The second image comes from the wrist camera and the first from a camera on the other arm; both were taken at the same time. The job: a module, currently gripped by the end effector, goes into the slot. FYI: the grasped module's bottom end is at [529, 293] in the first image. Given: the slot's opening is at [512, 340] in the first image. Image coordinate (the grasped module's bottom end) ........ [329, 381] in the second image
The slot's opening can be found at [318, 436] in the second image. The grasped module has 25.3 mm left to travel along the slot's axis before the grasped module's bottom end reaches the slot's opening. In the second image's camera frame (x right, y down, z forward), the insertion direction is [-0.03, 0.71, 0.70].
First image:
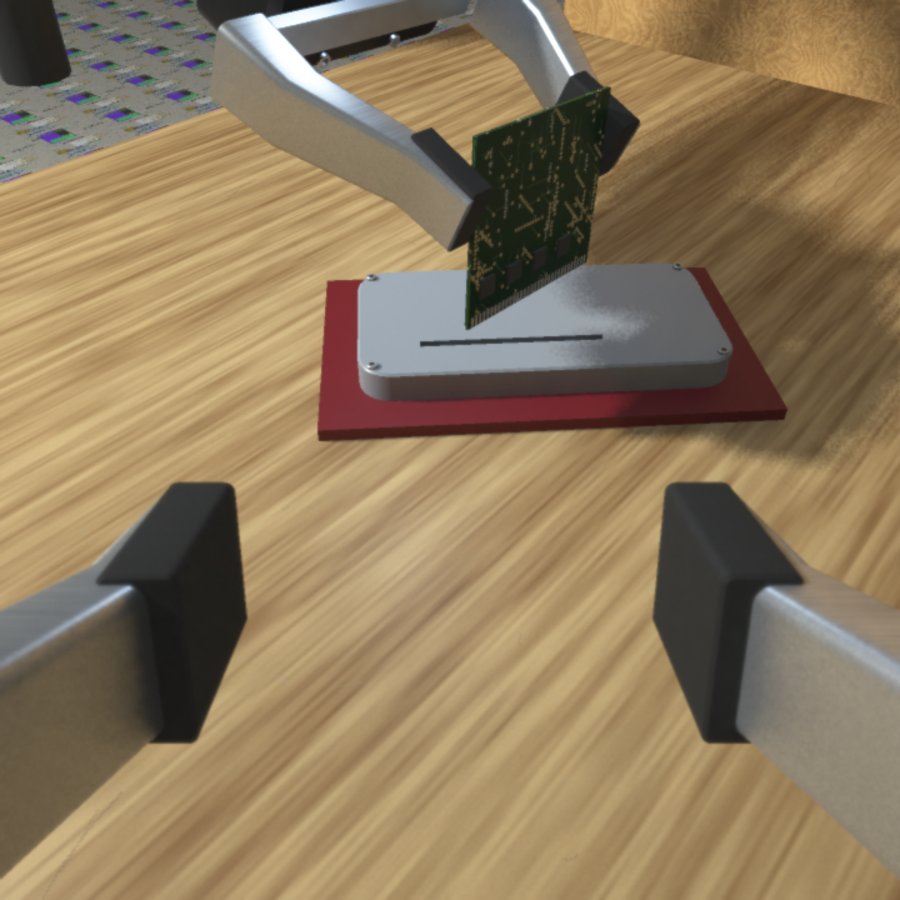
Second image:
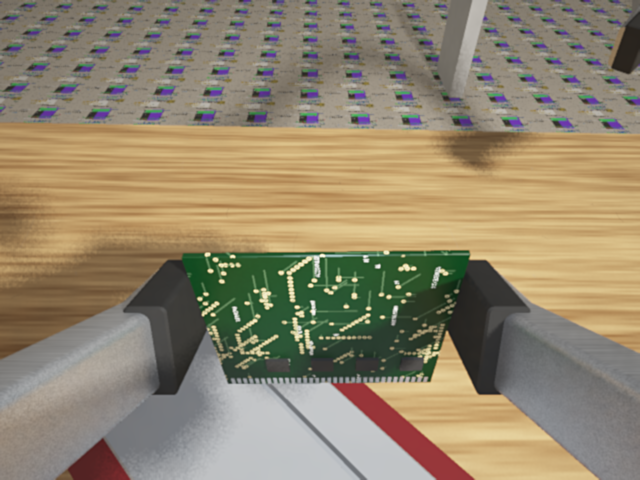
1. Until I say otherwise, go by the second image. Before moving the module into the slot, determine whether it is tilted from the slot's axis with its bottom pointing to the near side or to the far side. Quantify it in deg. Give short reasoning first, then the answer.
Bottom at [329, 381]
50 mm back along its center line: [326, 288]
If it were straight, that would be at [335, 286]
The difference has a component of 2.0 px to the near side
At about 3.01 px/mm, that's 2.0 / 3.01 = 0.7 mm
Its top leans asin(0.7 / 50) = 1° that way, so its bottom points to the far side
Answer: far side, 1°

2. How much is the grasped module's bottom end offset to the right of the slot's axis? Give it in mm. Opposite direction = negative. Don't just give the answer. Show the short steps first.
Bottom at [329, 381], slot at [318, 436]
Gap along the axis ≈ 25.3 mm
Pushed straight in, it lands at [326, 413]
Its miss has a component of 7.2 px right
Scale that way ≈ 2.69 px/mm
Offset = 7.2 / 2.69 = 2.7 mm
Answer: 2.7

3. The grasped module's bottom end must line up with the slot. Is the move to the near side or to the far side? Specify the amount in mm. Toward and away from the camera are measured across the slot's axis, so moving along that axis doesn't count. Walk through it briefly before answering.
The second image: bottom at [329, 381], slot at [318, 436]
The first image: bottom at [529, 293], slot at [512, 340]
Let g be the gap along the axis, d the offset away from the second image's camera, and s the offset to the right in the second image
s ≈ 2.7 mm
In the second image it looks 17.3 mm out along the axis: 0.37 g + 0.93 d - 0.02 s = 17.3
In the first image it looks 16.6 mm out along the axis: 0.83 g - 0.36 d - 0.43 s = 16.6
Solving: g = 25.2 mm, d = 8.7 mm
Answer: near side, 8.7 mm

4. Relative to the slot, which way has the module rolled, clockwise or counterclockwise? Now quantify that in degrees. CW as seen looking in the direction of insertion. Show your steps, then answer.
Across its bottom, its midline runs from [232, 382] to [426, 380]
Matched to the slot, that would run from [265, 325] to [407, 451]
So it's rolled about 44° counterclockwise
Answer: counterclockwise, 44°
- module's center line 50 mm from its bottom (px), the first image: [543, 152]
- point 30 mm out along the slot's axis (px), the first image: [516, 270]
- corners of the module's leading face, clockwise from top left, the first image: [466, 327], [581, 262], [584, 263], [470, 329]
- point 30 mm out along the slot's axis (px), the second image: [319, 398]
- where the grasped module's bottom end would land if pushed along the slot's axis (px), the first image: [525, 352]

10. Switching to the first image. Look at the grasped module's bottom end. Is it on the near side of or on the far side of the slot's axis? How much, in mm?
near side, 7.6 mm

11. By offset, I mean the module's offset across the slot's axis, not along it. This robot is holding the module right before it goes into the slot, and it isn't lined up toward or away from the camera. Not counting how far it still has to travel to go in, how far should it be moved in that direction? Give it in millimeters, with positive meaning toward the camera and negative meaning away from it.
-7.6 mm

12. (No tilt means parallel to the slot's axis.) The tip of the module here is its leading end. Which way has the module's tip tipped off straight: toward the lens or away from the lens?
Toward the lens, by 3°.

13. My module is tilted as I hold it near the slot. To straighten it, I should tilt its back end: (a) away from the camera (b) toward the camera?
b
